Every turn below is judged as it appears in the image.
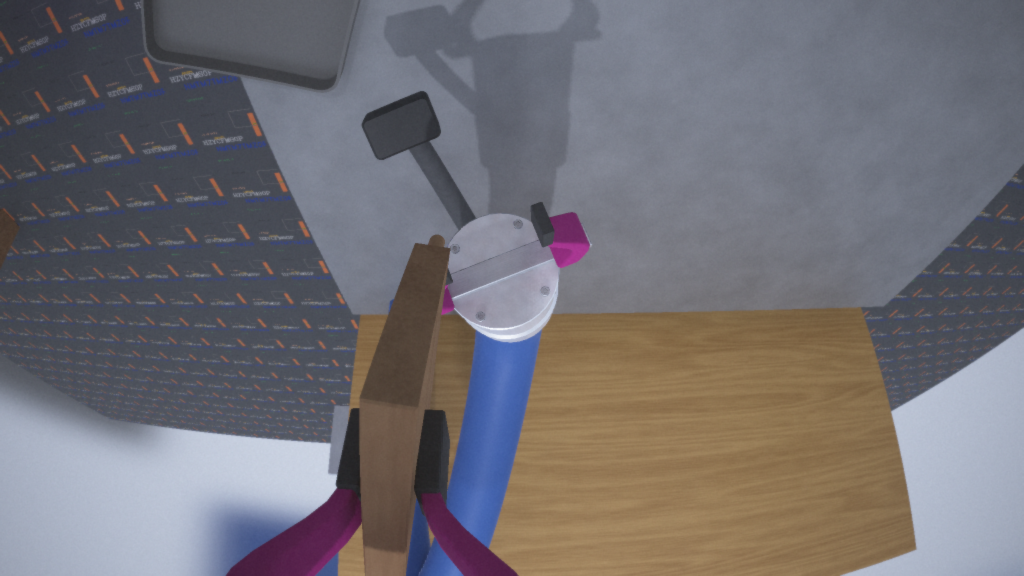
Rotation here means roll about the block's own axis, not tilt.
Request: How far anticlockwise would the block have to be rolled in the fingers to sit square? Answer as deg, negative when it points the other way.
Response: 10

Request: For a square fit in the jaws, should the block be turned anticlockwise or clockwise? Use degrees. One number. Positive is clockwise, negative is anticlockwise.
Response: -10
